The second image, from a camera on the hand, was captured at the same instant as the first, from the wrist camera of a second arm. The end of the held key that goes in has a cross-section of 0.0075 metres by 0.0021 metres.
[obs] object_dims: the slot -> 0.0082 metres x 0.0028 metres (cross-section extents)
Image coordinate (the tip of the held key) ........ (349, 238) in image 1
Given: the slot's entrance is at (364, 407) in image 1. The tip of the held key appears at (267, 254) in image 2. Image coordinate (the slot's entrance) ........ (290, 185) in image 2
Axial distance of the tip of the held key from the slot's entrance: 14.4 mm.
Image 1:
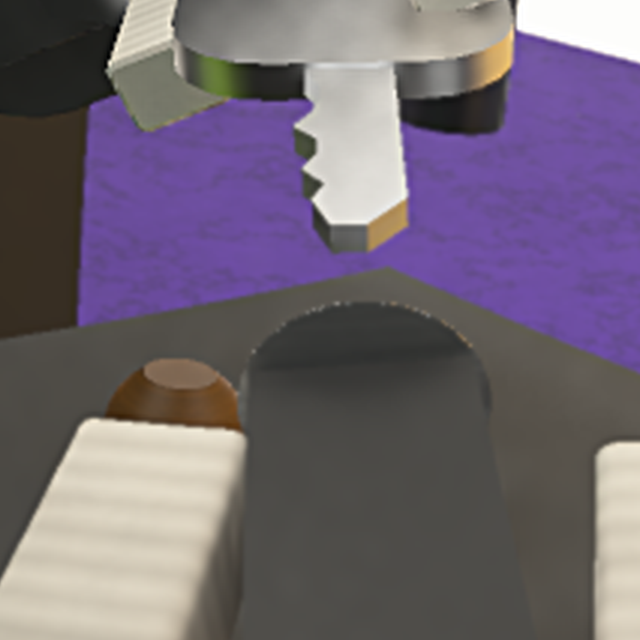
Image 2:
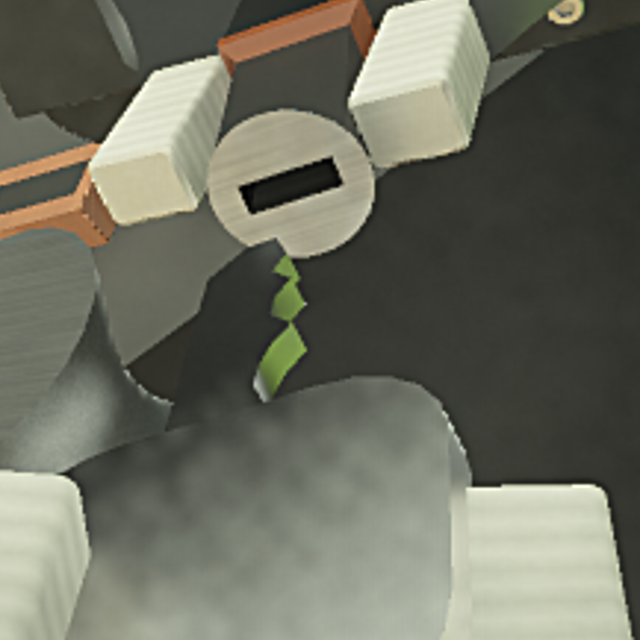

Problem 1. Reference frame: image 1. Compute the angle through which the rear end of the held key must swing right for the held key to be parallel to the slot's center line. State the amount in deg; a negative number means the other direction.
-1
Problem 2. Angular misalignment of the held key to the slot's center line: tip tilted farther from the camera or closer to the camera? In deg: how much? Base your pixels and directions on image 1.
3 deg farther
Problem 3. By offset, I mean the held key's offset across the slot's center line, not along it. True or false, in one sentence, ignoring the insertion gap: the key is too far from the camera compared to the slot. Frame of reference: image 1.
False, it is not too far from the camera.
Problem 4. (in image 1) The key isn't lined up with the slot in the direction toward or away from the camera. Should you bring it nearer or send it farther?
Farther
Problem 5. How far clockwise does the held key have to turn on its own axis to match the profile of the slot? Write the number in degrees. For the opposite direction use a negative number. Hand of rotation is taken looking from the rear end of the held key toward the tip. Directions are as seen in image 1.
2
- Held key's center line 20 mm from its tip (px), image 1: (344, 92)
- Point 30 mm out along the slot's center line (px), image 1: (345, 159)
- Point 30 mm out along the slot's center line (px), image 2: (265, 415)
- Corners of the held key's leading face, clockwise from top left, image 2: (247, 247), (275, 237), (288, 262), (259, 272)
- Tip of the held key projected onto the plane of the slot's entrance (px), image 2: (280, 161)
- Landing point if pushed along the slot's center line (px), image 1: (360, 372)
